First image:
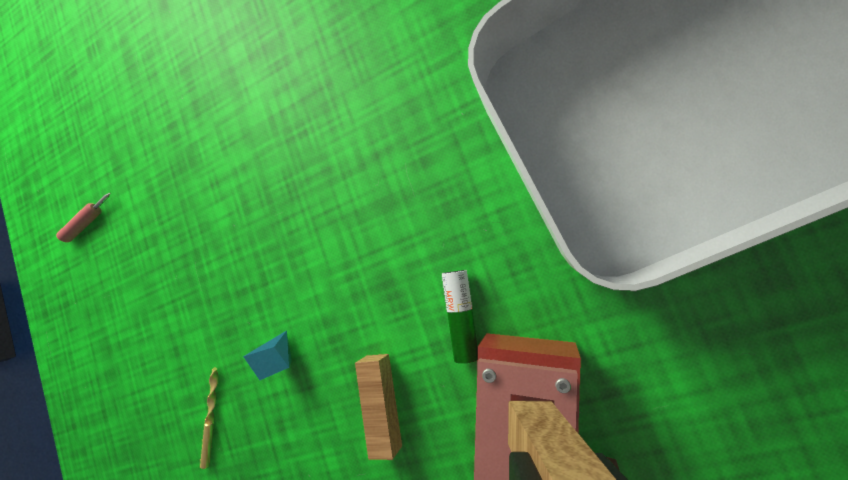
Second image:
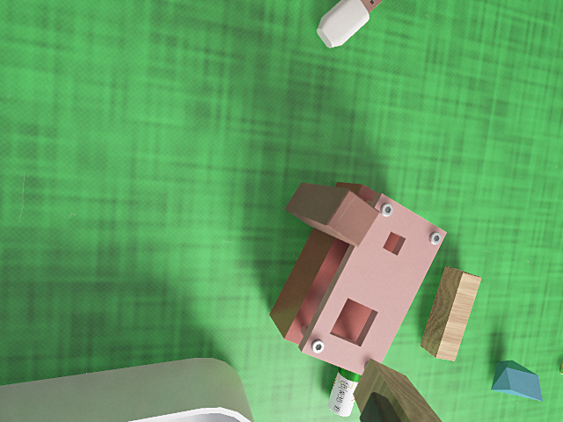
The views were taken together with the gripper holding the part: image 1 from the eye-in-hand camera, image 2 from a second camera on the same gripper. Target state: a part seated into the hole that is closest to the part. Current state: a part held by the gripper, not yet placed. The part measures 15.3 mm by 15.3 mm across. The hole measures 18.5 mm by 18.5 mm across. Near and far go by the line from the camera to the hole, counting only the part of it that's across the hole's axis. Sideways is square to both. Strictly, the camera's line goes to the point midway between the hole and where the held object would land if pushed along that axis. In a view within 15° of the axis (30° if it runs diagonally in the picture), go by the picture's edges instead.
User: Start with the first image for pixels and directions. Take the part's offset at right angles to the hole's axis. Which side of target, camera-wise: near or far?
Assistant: Near.
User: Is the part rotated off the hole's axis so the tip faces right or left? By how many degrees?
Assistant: left, 17.7°
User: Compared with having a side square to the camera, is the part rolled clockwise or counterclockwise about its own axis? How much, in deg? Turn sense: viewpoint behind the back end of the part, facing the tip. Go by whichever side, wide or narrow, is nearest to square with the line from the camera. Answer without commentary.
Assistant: clockwise, 32.3°
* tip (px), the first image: (529, 422)
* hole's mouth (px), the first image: (531, 418)
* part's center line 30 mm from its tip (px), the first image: (559, 472)
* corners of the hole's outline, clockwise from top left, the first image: (510, 393), (554, 400), (553, 443), (509, 435)
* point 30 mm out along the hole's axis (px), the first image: (528, 454)
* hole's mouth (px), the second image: (354, 322)
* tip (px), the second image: (379, 384)
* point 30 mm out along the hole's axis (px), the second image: (391, 355)
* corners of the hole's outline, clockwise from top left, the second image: (347, 297), (378, 312), (360, 346), (329, 333)
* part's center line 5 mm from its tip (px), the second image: (382, 390)
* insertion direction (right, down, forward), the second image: [-0.28, -0.12, 0.95]
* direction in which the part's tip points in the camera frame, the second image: [-0.01, 0.01, 1.00]
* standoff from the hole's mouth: 31.1 mm
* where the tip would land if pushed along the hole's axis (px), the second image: (343, 345)
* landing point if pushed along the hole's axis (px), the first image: (532, 391)
